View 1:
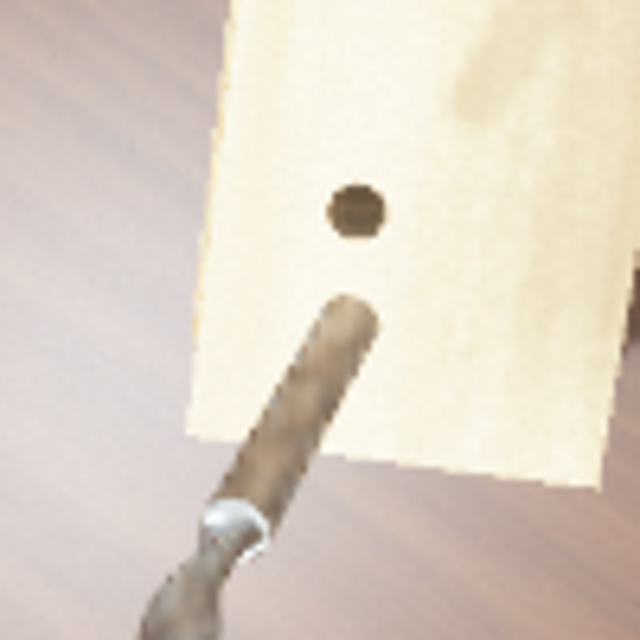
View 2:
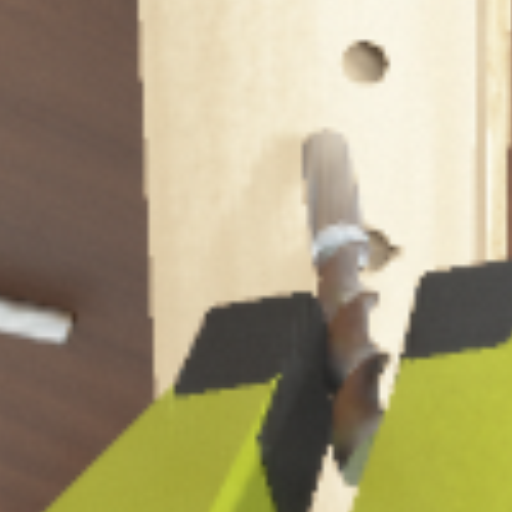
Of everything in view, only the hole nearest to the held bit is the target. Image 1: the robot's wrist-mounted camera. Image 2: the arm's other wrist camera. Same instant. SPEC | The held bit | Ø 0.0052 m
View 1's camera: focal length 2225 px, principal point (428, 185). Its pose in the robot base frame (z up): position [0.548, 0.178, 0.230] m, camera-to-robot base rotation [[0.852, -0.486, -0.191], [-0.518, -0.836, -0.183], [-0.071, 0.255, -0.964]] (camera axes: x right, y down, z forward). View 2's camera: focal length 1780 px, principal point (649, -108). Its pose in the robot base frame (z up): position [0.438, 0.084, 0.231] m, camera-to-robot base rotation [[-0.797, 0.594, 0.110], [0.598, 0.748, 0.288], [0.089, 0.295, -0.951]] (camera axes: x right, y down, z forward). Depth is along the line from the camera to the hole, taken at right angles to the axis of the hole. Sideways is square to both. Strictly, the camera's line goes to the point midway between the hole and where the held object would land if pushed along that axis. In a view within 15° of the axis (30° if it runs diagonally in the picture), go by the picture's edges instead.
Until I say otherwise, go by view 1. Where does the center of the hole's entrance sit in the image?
(357, 212)
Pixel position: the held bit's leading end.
(351, 319)
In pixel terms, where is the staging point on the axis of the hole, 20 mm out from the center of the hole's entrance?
(351, 277)
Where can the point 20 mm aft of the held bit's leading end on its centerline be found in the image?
(285, 439)
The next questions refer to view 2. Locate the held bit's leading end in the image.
(325, 151)
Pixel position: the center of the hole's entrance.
(365, 63)
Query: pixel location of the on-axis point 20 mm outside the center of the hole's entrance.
(339, 132)
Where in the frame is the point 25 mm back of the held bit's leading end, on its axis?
(336, 224)
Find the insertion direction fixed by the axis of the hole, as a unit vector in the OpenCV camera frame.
[-0.01, -0.29, 0.96]
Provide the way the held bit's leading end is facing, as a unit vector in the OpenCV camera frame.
[-0.22, -0.13, 0.97]
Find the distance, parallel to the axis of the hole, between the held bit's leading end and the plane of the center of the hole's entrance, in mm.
27 mm
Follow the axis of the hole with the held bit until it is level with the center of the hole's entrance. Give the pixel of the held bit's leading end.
(362, 53)
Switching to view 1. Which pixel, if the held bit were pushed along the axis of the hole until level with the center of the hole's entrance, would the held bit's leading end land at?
(358, 225)
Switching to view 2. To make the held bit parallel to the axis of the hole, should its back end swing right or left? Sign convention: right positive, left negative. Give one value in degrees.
-8
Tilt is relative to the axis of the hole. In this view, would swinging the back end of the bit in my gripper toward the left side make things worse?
No
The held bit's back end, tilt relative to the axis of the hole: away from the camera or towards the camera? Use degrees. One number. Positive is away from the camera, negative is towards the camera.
-13
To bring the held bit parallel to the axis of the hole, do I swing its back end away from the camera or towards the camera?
away
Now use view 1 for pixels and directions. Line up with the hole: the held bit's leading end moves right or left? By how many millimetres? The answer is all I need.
0 mm
